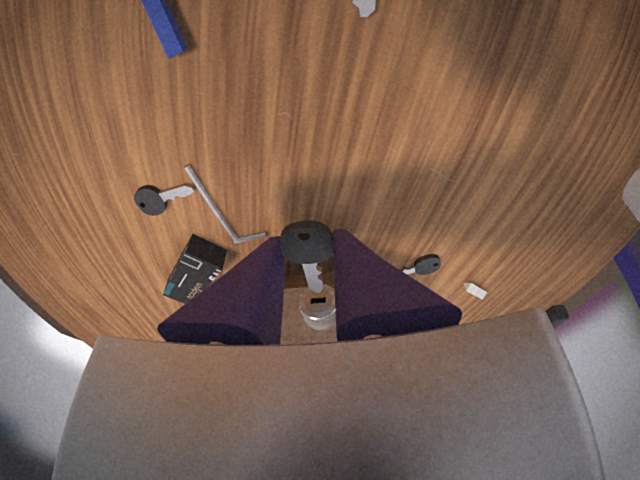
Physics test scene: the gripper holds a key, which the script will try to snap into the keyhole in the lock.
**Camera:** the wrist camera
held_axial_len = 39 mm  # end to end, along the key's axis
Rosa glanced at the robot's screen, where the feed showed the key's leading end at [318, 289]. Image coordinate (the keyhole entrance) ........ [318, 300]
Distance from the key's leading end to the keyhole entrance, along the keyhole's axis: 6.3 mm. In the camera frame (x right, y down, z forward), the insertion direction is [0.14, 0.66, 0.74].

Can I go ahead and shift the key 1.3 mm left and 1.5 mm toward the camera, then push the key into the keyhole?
Not yet. Tilt the key's rear end 2° toward the camera, pivoting on its tip. Then make that move, and push it straight in.
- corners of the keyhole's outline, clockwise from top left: [310, 298], [326, 297], [326, 302], [310, 303]
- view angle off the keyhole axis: 30°
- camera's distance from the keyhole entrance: 12.3 cm
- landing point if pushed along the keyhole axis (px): [320, 297]
